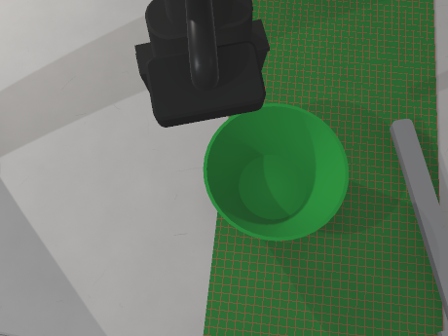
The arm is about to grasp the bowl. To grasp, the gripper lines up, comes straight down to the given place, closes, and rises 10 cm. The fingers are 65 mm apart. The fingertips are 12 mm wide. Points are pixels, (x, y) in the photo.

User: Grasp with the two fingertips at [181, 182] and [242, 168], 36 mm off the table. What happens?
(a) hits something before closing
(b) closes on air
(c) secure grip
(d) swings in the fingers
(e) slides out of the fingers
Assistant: d
